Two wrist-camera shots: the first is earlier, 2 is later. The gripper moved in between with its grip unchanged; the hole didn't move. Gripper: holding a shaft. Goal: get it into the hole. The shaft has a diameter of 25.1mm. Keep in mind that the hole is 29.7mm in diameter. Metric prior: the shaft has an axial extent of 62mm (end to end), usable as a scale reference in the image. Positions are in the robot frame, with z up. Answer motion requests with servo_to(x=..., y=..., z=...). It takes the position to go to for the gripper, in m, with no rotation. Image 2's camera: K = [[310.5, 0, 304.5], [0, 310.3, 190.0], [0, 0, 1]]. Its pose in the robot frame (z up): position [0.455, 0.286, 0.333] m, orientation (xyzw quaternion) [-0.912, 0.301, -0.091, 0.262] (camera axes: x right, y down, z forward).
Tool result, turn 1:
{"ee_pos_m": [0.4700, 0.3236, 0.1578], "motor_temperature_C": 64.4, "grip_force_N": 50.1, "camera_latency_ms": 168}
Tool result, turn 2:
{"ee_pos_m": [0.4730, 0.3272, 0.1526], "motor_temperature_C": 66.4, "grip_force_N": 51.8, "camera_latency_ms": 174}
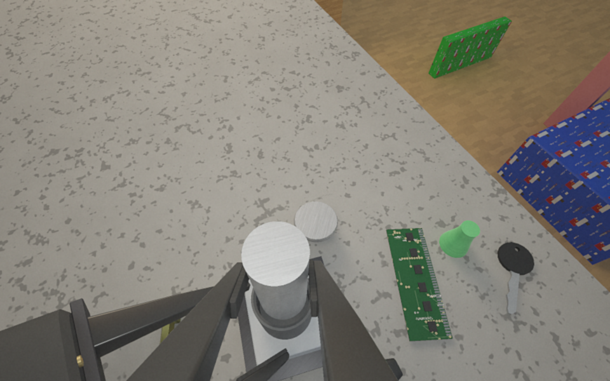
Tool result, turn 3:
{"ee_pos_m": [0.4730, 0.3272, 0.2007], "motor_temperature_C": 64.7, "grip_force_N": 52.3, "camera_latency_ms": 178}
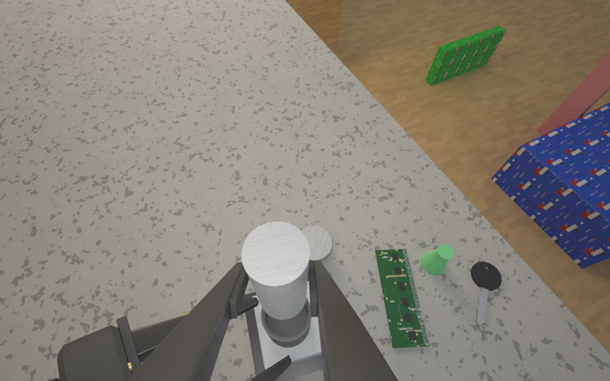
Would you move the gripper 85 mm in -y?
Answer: servo_to(x=0.4730, y=0.2422, z=0.2007)
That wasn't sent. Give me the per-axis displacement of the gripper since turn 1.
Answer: [0.0030, 0.0036, 0.0429]
